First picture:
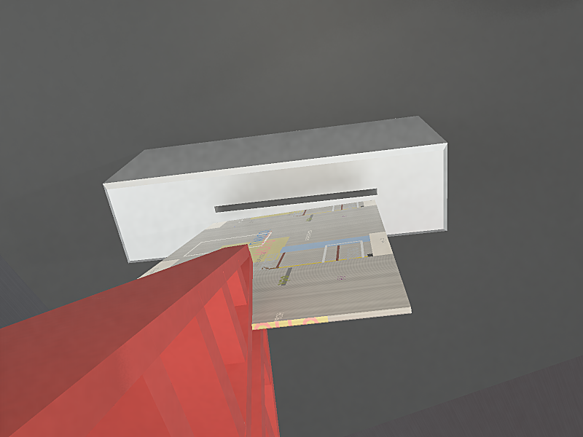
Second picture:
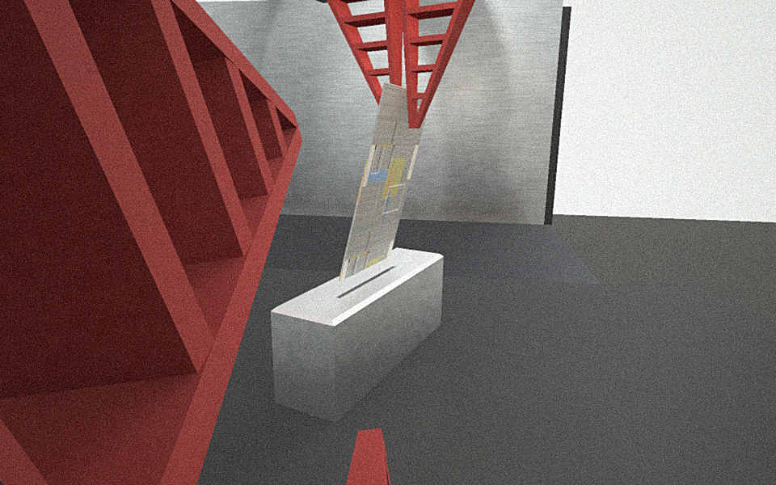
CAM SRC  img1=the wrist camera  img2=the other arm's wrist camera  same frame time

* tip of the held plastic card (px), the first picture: (292, 212)
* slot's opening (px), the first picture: (294, 200)
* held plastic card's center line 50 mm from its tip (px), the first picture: (263, 257)
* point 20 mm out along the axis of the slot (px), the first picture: (292, 226)
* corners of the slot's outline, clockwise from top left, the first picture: (214, 206), (376, 188), (377, 194), (215, 212)
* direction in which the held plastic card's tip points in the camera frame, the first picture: [0.12, -0.20, 0.97]
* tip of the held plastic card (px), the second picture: (366, 267)
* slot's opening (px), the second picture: (369, 280)
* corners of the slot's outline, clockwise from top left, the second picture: (335, 297), (392, 265), (396, 266), (340, 298)
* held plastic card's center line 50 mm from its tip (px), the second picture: (391, 168)
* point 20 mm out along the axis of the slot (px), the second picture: (369, 240)
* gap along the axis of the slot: 6.0 mm
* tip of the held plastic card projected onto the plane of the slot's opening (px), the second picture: (366, 279)
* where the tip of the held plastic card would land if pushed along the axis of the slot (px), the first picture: (292, 205)
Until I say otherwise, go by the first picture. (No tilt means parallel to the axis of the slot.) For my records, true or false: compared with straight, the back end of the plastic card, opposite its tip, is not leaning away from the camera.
True
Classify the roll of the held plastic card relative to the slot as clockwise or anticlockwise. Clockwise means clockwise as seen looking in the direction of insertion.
anticlockwise
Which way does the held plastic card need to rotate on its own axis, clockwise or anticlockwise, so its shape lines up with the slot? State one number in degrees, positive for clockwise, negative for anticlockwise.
3
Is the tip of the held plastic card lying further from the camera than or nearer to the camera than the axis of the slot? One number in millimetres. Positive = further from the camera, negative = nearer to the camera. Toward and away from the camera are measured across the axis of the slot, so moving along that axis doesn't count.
1.9
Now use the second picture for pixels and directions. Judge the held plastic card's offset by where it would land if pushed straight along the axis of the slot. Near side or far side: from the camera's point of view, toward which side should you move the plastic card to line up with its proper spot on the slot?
Near side
